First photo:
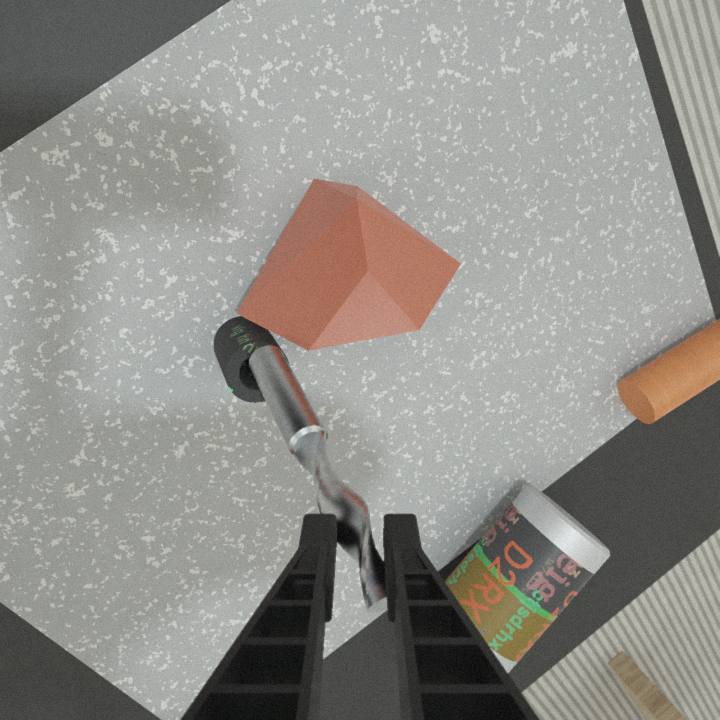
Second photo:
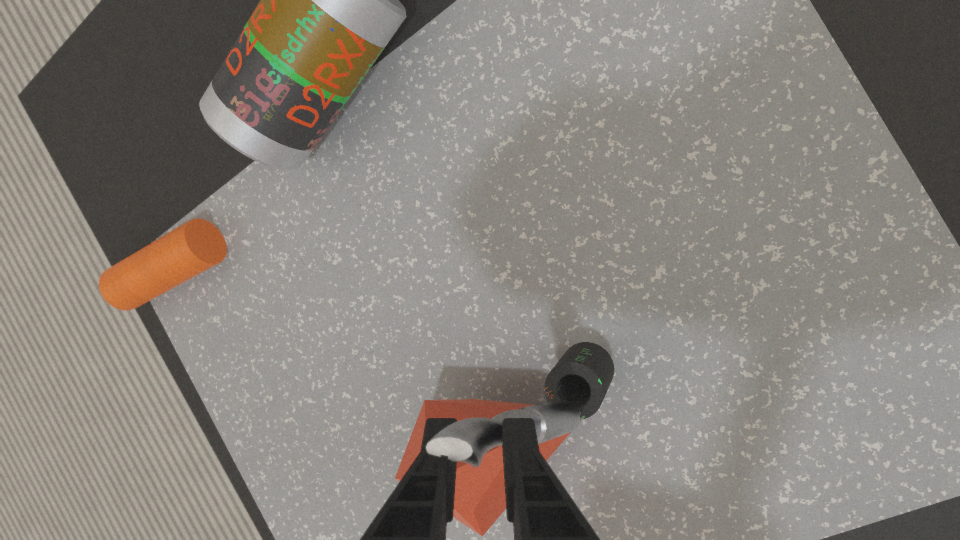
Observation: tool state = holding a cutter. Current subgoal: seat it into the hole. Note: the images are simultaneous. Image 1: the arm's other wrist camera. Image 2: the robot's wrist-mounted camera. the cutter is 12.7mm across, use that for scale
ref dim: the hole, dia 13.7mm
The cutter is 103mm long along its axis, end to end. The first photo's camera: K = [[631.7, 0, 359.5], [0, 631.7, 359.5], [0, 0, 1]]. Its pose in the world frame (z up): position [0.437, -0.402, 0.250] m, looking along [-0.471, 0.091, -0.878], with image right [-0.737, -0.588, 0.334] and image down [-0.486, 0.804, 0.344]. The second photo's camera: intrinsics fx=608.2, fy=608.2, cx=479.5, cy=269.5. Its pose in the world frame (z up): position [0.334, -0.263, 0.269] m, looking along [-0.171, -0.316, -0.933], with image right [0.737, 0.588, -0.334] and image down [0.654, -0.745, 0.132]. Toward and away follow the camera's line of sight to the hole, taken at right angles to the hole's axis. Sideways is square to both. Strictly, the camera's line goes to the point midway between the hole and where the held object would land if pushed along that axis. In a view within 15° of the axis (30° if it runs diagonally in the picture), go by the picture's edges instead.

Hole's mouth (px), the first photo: (258, 372)
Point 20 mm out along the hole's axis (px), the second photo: (563, 408)
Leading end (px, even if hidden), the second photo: (565, 416)
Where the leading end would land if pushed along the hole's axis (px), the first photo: (261, 351)
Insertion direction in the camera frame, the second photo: [0.33, -0.13, 0.93]
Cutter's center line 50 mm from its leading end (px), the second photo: (522, 428)
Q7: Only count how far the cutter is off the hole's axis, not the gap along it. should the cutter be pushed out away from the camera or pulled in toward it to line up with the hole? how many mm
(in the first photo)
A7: pushed out away from the camera, 6.8 mm
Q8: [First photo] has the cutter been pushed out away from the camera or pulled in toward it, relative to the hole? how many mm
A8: pulled in toward the camera, 6.8 mm
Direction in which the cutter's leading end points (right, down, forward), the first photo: [-0.40, -0.57, 0.72]
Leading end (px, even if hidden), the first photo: (265, 358)
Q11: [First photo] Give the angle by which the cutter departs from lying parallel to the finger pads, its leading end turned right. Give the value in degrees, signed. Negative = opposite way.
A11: -24
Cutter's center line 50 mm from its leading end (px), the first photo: (314, 452)
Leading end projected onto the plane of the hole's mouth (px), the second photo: (568, 410)
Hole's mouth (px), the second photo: (573, 391)
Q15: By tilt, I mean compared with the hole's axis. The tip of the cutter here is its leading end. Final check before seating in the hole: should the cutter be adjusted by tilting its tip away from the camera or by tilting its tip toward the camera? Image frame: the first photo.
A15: It should be adjusted by tilting its tip 16° away from the camera.
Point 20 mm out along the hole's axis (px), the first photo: (269, 394)
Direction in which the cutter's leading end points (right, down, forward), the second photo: [0.40, 0.14, 0.91]
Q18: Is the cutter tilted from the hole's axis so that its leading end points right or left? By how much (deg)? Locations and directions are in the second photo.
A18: Right, 11°
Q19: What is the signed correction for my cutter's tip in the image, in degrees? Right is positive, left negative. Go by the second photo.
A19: -11°
